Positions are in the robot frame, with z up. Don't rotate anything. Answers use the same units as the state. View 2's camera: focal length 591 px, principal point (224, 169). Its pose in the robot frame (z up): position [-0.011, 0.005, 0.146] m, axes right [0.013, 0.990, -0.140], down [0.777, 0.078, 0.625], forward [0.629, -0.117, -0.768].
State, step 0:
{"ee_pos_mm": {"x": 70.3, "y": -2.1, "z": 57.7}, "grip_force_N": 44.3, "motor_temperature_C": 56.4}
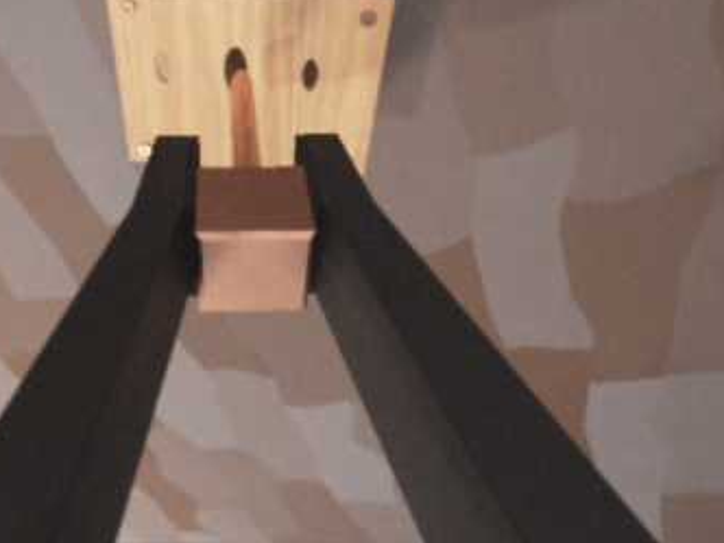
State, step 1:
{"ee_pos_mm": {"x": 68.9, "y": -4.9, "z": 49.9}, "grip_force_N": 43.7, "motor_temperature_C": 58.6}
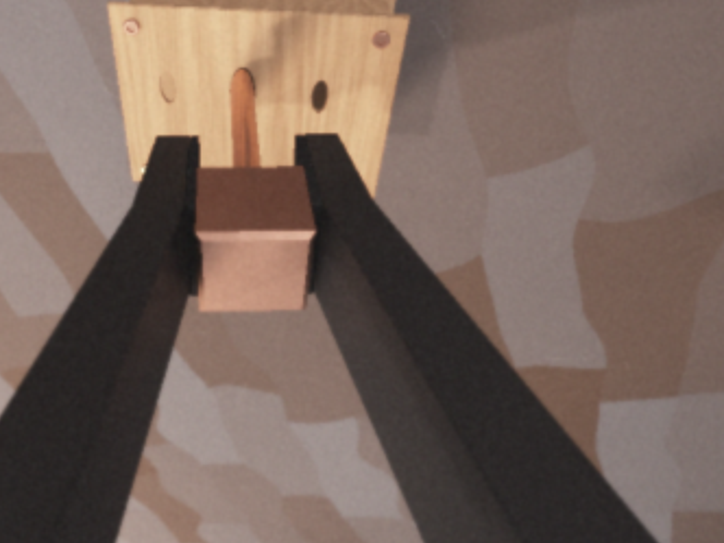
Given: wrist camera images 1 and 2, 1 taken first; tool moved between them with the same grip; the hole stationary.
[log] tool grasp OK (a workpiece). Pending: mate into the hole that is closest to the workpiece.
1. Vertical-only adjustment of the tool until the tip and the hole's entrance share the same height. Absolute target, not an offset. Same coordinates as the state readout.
{"x": 68.9, "y": -4.9, "z": 47.5}
